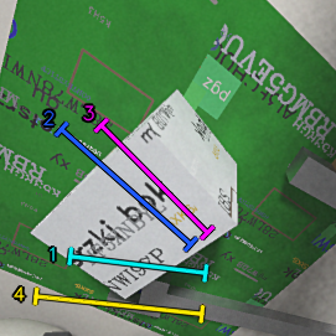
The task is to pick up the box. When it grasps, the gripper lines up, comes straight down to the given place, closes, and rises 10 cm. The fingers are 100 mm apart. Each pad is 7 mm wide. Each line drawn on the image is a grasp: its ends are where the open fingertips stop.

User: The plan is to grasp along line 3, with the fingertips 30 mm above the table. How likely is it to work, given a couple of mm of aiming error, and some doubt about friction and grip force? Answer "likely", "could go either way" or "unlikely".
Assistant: likely
